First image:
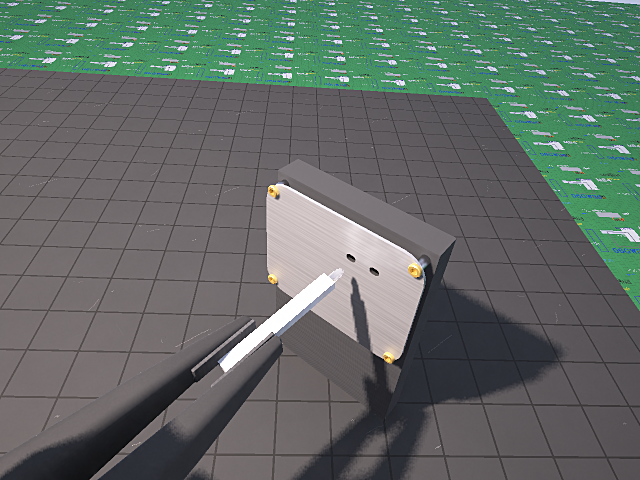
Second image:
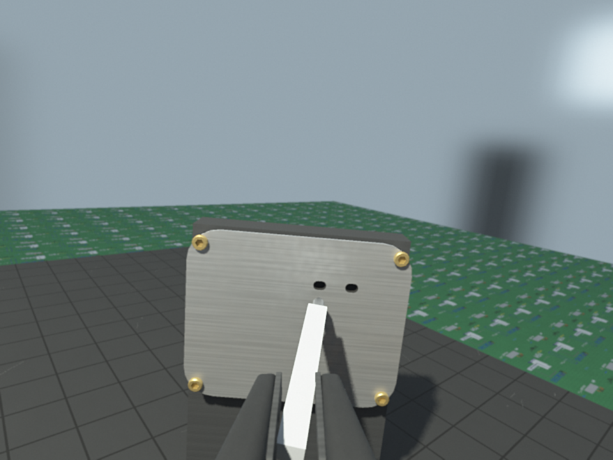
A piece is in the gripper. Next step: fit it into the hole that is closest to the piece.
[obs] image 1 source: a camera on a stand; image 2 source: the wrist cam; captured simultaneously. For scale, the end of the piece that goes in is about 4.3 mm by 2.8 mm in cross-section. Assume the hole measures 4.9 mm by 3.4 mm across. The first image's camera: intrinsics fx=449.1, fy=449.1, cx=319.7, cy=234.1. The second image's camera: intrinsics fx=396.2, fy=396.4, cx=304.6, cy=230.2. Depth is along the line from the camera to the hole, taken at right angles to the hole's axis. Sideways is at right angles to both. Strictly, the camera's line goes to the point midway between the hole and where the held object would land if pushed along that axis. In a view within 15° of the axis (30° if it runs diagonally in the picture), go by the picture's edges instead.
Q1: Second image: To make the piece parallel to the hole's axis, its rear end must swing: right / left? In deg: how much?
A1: Right, 9 degrees

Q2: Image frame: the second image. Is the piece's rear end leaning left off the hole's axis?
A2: Yes

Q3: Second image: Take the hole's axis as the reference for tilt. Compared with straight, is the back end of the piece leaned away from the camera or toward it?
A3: Away from the camera

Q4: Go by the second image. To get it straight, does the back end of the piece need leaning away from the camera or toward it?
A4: Toward the camera

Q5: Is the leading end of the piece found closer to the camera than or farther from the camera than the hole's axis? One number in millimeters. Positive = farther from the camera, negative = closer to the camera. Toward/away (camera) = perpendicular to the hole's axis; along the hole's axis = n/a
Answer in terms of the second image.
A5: +3

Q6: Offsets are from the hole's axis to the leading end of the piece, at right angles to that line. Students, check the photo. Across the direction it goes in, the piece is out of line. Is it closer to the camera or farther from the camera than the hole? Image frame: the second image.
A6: Farther

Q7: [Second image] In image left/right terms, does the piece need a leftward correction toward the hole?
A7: No

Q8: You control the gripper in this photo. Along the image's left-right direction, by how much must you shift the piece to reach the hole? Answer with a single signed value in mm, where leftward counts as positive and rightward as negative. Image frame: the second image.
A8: -1 mm

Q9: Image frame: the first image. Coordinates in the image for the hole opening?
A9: (350, 258)

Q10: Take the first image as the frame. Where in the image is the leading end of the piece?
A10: (342, 270)

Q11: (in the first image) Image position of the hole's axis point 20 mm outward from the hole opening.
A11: (324, 280)

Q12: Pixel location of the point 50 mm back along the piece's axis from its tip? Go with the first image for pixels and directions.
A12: (260, 339)

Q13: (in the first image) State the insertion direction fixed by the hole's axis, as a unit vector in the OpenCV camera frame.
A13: [0.62, -0.47, 0.62]

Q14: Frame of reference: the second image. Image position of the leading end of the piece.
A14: (319, 299)

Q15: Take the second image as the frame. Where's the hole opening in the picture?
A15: (319, 285)

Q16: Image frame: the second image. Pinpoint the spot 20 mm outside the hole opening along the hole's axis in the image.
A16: (321, 304)

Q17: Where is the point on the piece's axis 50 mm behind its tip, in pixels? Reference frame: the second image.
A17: (301, 393)

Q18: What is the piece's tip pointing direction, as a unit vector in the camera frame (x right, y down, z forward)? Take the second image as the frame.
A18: [0.14, -0.38, 0.91]

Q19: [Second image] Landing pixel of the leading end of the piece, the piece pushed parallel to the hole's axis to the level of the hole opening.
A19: (318, 293)

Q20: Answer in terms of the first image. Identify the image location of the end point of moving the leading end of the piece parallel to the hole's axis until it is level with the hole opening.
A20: (349, 263)

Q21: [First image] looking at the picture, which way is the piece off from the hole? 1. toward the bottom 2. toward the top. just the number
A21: 1

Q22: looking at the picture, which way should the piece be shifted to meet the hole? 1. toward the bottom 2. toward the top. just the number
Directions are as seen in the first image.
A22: 2
